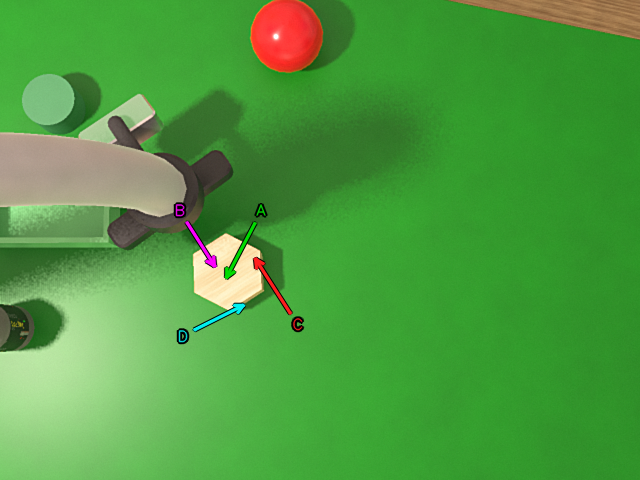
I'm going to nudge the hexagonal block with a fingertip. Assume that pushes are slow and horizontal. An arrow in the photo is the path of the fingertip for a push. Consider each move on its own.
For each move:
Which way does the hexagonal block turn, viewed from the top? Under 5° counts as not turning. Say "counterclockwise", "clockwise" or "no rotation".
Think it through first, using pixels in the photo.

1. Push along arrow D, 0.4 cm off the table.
Center of mass: (229, 272)
Path: (194, 329) to (243, 305)
Looking along the push, its line passes 3.3 cm right of the center of mass.
Pushing on the right turns it counterclockwise.
Answer: counterclockwise

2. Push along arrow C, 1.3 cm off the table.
Center of mass: (229, 272)
Path: (290, 313) to (255, 259)
Looking along the push, its line passes 2.9 cm right of the center of mass.
Pushing on the right turns it counterclockwise.
Answer: counterclockwise
